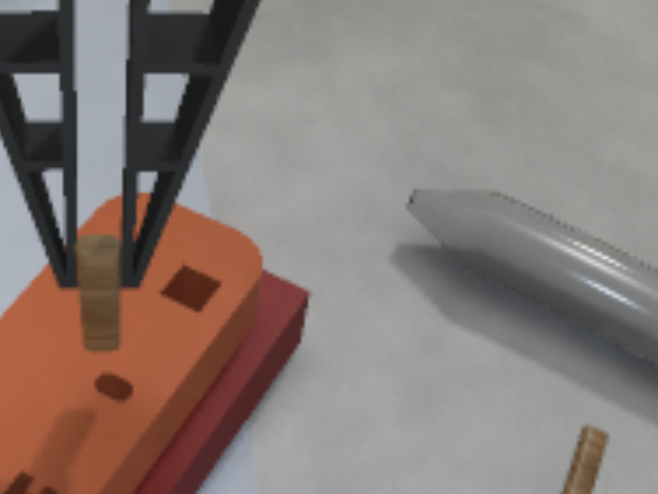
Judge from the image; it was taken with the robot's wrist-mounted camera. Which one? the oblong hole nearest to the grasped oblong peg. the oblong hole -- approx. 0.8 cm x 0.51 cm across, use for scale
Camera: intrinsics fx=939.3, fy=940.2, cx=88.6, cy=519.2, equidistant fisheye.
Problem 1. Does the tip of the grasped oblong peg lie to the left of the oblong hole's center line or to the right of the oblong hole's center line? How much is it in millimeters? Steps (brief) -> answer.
Tip at (101, 341), oblong hole at (113, 386)
Gap along the axis ≈ 11.6 mm
Pushed straight in, it lands at (105, 376)
Its miss has a component of 7.0 px to the left
Scale that way ≈ 5.12 px/mm
Offset = 7.0 / 5.12 = 1.4 mm
So: Left, 1.4 mm

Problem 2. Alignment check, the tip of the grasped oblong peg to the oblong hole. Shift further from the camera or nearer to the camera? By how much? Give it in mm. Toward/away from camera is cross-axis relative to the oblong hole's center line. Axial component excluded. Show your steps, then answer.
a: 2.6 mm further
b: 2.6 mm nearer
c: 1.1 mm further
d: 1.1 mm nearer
Tip at (101, 341), oblong hole at (113, 386)
Gap along the axis ≈ 11.6 mm
Pushed straight in, it lands at (105, 376)
Its miss has a component of 11.2 px further from the camera
Scale that way ≈ 4.25 px/mm
Offset = 11.2 / 4.25 = 2.6 mm
So: b

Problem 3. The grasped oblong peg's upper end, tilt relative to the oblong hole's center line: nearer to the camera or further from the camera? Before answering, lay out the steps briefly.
If it were straight, the grasped oblong peg would be seen about 36° from end-on
It's seen about 29° from end-on
Its upper end leans 36 - 29 = 7° nearer to the camera, so its tip points further from the camera
So: Nearer

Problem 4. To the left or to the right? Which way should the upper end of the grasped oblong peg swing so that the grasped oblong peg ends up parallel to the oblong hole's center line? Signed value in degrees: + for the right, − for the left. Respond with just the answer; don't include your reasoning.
-2

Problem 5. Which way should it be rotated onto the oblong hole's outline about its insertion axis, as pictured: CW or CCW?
CW

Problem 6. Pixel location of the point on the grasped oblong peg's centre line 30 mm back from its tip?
(98, 251)

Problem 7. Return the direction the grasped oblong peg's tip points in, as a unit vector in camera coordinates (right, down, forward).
[0.03, 0.31, 0.95]

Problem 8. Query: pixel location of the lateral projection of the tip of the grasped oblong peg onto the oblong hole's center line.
(110, 352)
